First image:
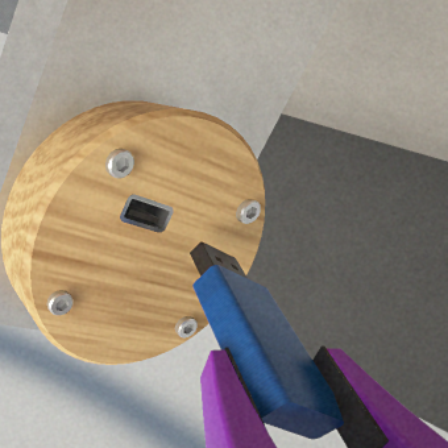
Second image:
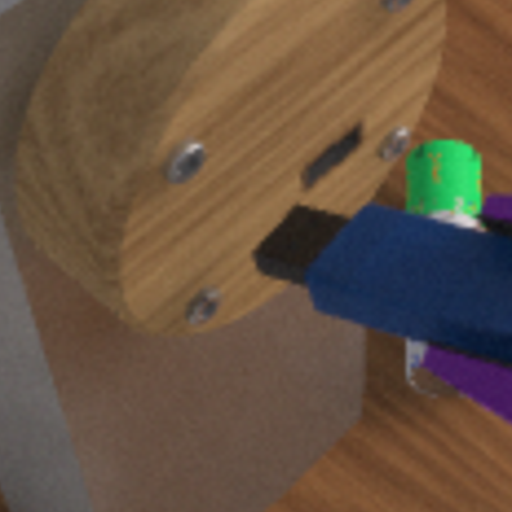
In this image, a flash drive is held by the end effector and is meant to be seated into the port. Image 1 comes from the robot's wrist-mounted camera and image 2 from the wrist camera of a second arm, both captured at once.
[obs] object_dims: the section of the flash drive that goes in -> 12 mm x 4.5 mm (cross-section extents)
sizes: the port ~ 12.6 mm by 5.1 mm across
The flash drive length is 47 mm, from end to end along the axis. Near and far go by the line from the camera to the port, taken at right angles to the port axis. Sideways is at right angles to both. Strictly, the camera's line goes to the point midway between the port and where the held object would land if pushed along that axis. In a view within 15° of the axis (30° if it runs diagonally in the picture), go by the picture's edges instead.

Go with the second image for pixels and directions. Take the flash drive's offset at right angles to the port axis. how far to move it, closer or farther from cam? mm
farther, 12.4 mm
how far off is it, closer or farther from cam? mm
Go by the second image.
closer, 12.4 mm
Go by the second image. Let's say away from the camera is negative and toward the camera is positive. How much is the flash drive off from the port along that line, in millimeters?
+12.4 mm
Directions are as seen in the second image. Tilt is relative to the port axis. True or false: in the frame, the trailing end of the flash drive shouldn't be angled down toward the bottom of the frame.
False
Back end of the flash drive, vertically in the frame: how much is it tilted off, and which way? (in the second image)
19°, up
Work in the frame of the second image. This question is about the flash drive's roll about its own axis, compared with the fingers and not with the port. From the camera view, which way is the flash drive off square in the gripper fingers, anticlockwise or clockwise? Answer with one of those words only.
clockwise
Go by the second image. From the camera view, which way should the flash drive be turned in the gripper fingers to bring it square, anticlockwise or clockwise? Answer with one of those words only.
anticlockwise
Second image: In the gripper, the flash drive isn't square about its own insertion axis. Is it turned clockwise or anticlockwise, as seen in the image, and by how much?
clockwise, 29°
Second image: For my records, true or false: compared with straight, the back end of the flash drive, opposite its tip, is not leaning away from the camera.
True
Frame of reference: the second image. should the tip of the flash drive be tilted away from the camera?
no
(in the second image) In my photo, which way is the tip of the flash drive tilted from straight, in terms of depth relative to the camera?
Away from the camera
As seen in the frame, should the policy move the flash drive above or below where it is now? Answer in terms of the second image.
Above
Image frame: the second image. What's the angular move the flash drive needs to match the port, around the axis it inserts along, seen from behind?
4 degrees counterclockwise
